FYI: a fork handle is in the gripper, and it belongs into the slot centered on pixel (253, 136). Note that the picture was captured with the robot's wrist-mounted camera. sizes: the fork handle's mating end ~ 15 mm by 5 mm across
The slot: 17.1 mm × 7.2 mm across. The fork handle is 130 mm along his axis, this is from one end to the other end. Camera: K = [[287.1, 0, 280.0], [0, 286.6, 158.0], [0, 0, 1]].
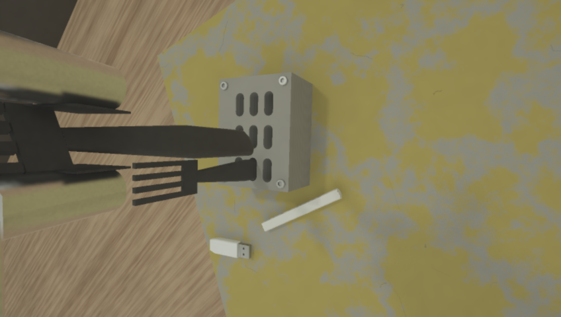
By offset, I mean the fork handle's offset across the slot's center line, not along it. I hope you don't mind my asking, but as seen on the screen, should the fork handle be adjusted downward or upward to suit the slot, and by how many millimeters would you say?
Upward, 3.9 mm
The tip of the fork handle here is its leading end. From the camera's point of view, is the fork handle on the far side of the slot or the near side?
The near side
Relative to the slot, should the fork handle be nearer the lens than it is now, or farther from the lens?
Farther
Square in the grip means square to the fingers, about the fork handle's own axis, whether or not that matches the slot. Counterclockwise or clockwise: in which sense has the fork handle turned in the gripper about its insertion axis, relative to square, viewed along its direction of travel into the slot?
Counterclockwise
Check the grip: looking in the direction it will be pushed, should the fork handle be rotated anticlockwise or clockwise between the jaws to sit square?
It should be rotated clockwise between the jaws.
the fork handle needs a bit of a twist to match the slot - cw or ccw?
cw
